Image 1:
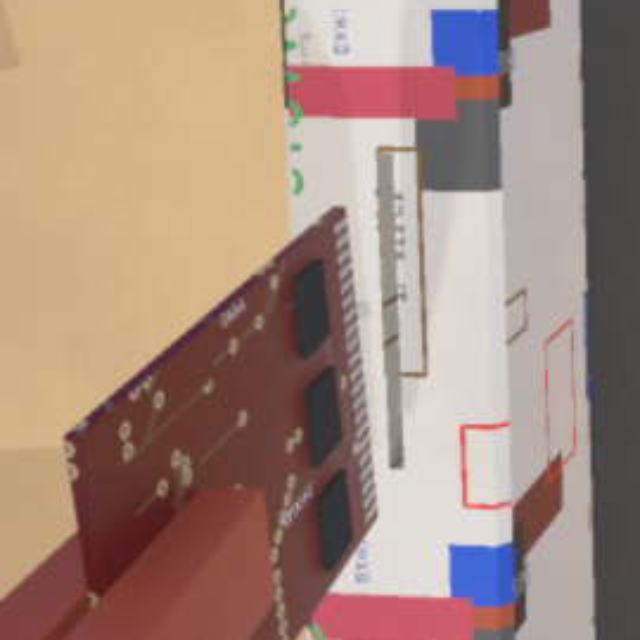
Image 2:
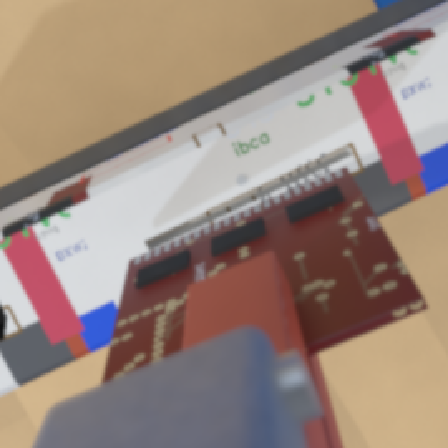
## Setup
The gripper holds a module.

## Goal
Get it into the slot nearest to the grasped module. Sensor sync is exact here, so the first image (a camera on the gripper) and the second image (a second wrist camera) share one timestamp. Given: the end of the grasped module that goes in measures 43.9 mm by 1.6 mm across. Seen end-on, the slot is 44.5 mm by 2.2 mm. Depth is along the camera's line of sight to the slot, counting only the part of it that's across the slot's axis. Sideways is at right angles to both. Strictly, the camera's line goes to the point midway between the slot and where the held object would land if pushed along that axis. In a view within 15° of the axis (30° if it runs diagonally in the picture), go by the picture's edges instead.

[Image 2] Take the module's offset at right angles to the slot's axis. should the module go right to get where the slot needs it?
yes

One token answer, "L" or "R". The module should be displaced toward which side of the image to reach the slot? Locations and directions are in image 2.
R

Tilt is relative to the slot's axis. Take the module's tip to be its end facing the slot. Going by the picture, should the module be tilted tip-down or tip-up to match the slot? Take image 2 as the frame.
tip-down

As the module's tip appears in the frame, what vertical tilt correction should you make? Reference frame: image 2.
Tip tilted down

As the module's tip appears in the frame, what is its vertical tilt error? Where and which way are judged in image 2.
Tip tilted up

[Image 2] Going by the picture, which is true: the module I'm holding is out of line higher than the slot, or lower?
lower

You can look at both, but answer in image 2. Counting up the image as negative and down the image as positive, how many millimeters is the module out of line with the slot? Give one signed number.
+1.7 mm

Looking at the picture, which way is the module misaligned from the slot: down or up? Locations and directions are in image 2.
Down

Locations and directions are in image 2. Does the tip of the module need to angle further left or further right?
Further left

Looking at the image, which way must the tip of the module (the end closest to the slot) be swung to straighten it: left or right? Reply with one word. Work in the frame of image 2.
left
